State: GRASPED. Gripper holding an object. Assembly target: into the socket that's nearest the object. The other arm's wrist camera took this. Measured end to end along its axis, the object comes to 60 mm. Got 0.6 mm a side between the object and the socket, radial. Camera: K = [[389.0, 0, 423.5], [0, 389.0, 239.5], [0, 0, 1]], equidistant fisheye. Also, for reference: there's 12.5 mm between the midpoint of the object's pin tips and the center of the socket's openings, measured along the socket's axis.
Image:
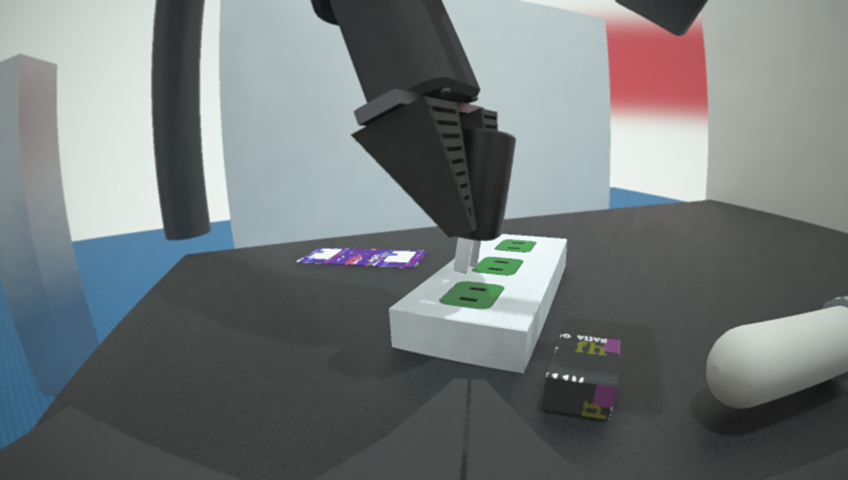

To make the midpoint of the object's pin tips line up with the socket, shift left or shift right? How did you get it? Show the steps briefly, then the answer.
Bottom at (465,269), socket at (473,293)
Gap along the axis ≈ 12.5 mm
Pushed straight in, it lands at (465,295)
Its miss has a component of 7.3 px left
Scale that way ≈ 2.22 px/mm
Offset = 7.3 / 2.22 = 3.3 mm
Answer: Right
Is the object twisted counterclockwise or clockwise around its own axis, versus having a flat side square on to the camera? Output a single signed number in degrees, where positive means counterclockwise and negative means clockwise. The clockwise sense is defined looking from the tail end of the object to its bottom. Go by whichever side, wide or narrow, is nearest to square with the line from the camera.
-17
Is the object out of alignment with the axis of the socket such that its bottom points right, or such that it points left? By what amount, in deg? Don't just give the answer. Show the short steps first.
Bottom at (465,269)
50 mm back along its center line: (483,154)
If it were straight, that would be at (463,153)
The difference has a component of 19.9 px right
At about 2.41 px/mm, that's 19.9 / 2.41 = 8.3 mm
Its tail end leans asin(8.3 / 50) = 10° that way, so its bottom points left
Answer: Left, 10°
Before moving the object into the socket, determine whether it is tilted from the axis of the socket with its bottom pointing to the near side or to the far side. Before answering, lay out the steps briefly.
If it were straight, the object would be seen about 71° from end-on
It's seen about 74° from end-on
Its tail end leans 74 - 71 = 3° to the far side, so its bottom points to the near side
Answer: Near side
